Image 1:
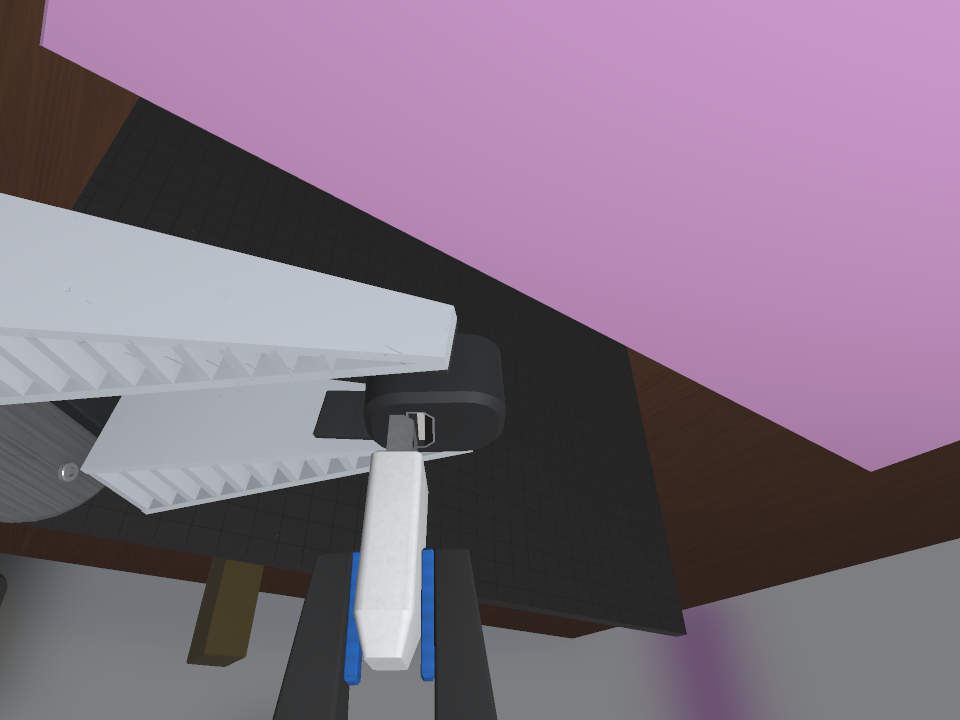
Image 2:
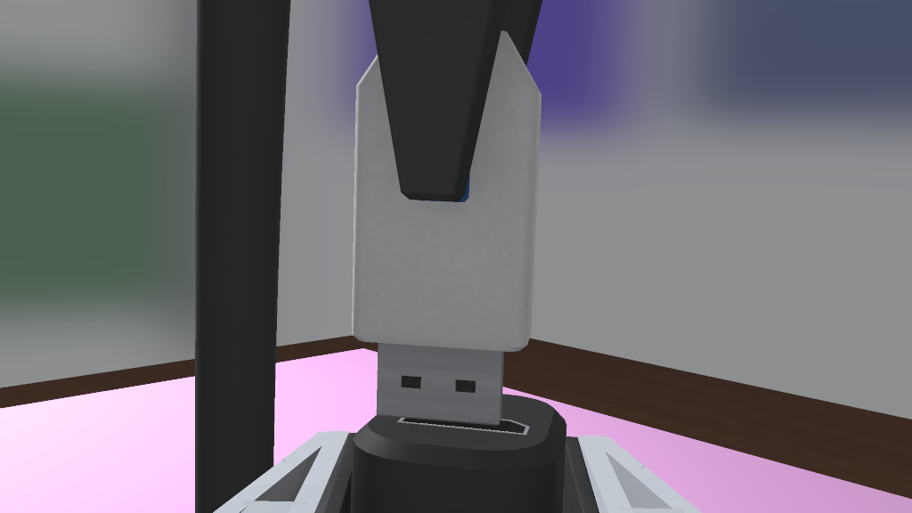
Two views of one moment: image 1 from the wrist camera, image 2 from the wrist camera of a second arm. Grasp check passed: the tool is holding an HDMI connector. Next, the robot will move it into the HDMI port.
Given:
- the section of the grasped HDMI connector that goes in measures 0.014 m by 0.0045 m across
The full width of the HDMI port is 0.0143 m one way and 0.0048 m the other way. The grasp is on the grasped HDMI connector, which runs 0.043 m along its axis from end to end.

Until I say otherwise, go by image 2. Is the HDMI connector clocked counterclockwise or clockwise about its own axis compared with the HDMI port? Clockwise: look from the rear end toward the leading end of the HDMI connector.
counterclockwise
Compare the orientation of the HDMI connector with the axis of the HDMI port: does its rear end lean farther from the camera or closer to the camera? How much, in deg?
closer, 3°
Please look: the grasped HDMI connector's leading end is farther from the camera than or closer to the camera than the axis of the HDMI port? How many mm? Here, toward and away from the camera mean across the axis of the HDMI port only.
closer, 3 mm
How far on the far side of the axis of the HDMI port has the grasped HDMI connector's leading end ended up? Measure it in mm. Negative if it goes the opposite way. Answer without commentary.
-3
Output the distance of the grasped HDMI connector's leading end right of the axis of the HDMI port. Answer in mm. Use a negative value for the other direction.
-3
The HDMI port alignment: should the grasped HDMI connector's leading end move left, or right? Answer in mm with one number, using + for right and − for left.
+3
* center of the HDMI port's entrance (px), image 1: [421, 430]
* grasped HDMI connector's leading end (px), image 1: [404, 431]
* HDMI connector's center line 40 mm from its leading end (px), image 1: [388, 645]
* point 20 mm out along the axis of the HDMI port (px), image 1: [420, 523]
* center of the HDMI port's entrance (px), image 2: [465, 422]
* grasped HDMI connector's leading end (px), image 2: [440, 415]
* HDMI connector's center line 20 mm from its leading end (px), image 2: [446, 242]
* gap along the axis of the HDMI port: 1 mm
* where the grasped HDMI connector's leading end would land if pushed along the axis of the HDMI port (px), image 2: [439, 427]
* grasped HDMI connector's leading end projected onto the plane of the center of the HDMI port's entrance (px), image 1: [405, 425]
